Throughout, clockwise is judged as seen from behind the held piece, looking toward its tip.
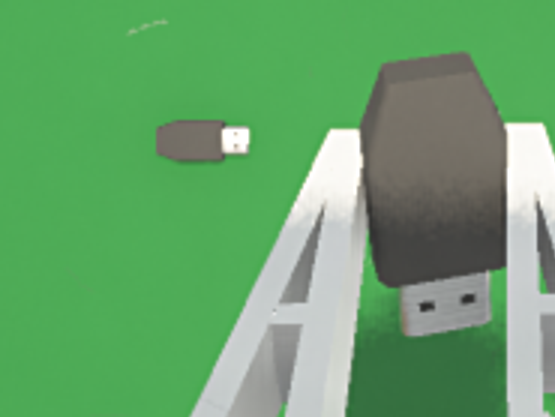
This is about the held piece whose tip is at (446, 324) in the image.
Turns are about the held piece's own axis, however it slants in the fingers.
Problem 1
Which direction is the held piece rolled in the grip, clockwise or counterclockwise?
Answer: Counterclockwise

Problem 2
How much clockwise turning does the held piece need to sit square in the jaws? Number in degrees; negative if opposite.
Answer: 13
